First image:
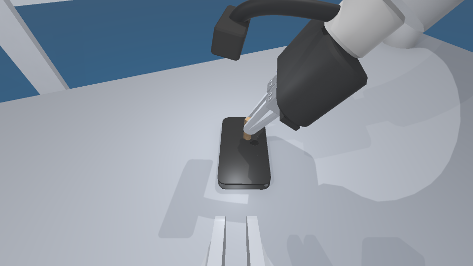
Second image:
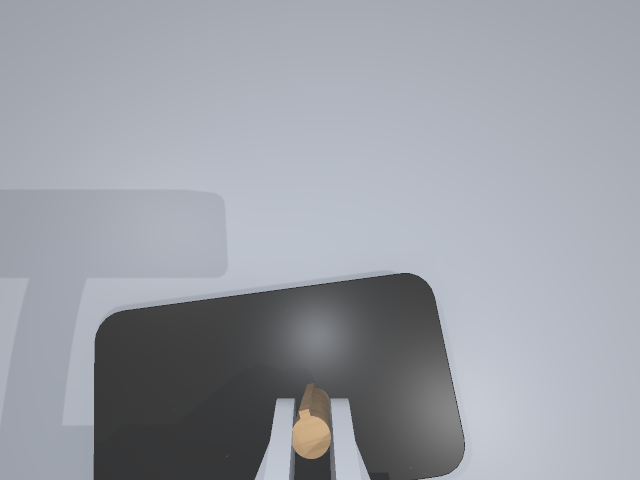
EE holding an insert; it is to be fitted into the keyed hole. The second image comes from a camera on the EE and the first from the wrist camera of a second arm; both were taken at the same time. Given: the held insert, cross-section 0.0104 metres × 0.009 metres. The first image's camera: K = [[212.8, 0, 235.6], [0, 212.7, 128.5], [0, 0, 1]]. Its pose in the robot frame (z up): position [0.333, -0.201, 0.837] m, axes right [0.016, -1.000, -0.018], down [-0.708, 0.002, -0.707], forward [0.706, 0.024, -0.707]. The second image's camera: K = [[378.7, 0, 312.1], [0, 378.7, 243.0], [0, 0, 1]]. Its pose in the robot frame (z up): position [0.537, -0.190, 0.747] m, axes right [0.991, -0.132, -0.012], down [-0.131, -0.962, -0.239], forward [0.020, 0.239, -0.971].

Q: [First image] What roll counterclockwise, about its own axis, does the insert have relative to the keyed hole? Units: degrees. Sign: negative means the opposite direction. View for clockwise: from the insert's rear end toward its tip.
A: 9

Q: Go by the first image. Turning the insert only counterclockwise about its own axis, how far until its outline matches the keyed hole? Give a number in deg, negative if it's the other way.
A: -9

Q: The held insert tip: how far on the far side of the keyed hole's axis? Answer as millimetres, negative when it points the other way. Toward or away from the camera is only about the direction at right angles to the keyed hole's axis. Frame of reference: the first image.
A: 7.3

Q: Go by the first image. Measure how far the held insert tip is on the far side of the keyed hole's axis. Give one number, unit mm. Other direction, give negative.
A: 7.3
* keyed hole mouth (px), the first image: [254, 142]
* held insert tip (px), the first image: [247, 137]
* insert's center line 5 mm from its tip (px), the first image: [247, 135]
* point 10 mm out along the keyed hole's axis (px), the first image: [255, 137]
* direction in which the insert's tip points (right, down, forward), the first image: [-0.02, 0.68, 0.73]
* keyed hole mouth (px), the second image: [294, 438]
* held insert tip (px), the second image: [315, 402]
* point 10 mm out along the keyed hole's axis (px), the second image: [292, 447]
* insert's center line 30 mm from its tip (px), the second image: [311, 429]
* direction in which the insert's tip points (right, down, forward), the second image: [0.04, 0.19, 0.98]
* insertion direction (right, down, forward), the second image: [0.01, 0.24, 0.97]
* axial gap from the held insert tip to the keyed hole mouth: 1.5 mm
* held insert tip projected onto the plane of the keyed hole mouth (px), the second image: [315, 401]
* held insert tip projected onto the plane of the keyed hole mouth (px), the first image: [247, 138]

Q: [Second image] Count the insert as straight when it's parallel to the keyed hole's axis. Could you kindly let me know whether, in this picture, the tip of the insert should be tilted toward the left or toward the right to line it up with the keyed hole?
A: The tip should be tilted toward the left.

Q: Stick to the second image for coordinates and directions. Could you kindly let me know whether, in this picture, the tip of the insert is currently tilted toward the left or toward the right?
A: The tip is tilted toward the right.
